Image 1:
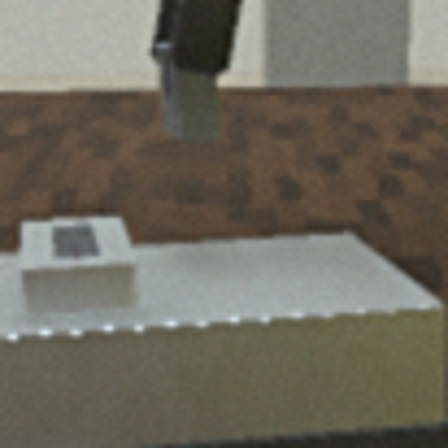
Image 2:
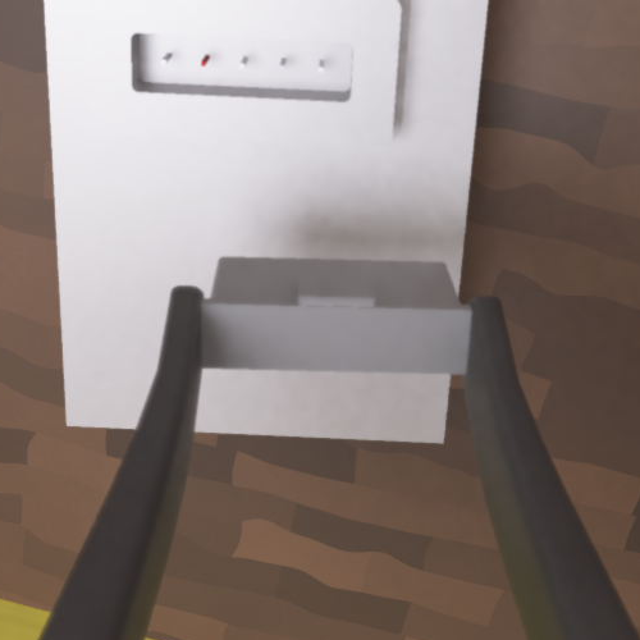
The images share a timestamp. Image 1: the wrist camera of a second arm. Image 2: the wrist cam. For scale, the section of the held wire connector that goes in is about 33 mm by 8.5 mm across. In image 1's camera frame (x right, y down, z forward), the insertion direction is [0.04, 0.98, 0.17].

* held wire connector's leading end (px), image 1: (190, 135)
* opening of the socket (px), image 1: (74, 240)
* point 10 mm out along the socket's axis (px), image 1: (72, 193)
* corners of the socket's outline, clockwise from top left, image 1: (51, 226), (92, 224), (100, 256), (54, 259)
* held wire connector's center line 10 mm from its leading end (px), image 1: (187, 90)
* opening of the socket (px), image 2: (241, 67)
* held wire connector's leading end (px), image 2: (331, 286)
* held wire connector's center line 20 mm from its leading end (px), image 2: (335, 339)
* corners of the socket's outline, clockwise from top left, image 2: (130, 32), (353, 43), (350, 102), (131, 92)
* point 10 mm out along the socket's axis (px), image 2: (235, 81)
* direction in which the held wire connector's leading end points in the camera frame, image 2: [-0.02, -0.37, 0.93]
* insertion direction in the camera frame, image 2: [0.02, -0.40, 0.92]
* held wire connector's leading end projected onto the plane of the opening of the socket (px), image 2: (332, 242)
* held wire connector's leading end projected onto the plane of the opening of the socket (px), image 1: (193, 219)
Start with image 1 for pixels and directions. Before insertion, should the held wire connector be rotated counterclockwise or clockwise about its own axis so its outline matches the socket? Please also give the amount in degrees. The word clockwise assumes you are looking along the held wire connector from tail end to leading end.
clockwise, 1 deg
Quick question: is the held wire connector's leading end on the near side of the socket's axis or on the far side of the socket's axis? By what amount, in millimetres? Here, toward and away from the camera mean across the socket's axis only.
far side, 17.1 mm
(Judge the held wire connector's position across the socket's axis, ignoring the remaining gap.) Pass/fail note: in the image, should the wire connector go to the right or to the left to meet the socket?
To the left
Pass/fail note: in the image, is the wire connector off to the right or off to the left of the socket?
Off to the right
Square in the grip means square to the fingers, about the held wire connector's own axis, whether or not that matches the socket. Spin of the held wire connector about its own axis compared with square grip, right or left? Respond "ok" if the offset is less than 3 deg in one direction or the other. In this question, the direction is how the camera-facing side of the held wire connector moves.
ok
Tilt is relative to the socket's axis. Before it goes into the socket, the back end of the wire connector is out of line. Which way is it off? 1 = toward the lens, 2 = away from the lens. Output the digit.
2
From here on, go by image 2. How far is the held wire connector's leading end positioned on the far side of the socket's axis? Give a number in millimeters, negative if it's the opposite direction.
+25.2
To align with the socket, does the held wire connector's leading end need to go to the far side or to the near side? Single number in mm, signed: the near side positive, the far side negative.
+25.2
